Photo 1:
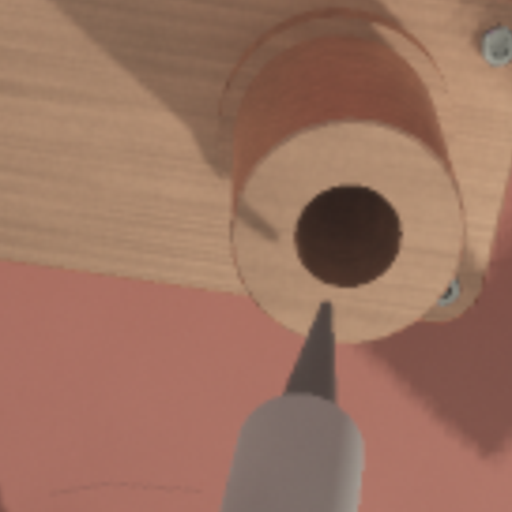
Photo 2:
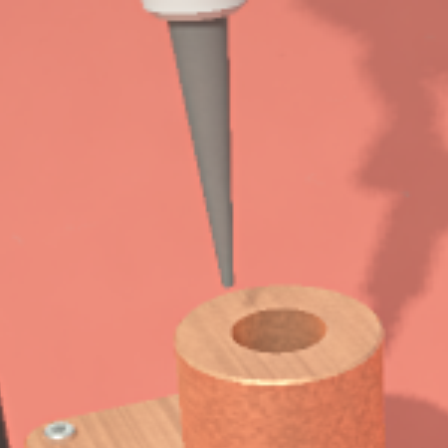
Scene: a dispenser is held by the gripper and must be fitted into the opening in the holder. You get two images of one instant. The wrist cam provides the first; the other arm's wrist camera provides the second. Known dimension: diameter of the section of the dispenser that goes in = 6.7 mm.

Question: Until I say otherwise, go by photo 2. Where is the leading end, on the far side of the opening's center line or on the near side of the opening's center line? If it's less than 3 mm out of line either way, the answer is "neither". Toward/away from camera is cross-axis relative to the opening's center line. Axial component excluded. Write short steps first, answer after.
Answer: Photo 2: leading end at [228, 285], opening at [279, 330]
Photo 1: leading end at [326, 306], opening at [348, 237]
Let g be the gap along the axis, d the offset away from photo 2's camera, and s the offset to the right in photo 2
s ≈ -5.6 mm
In photo 2 it looks 5.4 mm out along the axis: 0.88 g + 0.47 d + 0.01 s = 5.4
In photo 1 it looks -3.1 mm across the axis (right is positive): -0.81 d + 0.59 s = -3.1
Solving: g = 6.3 mm, d = -0.3 mm
=> neither
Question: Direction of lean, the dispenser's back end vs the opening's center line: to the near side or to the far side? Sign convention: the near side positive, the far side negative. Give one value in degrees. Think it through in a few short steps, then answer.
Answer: If it were straight, the dispenser would be seen about 64° from end-on
It's seen about 69° from end-on
Its back end leans 69 - 64 = 5° to the far side, so its leading end points to the near side
=> -5
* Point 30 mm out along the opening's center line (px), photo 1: [363, 358]
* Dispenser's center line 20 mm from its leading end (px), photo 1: [311, 390]
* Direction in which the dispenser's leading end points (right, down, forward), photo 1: [0.11, -0.56, 0.82]
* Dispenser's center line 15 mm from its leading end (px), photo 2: [213, 160]
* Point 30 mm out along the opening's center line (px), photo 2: [266, 86]
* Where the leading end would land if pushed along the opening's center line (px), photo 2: [231, 333]
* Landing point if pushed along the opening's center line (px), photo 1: [324, 282]
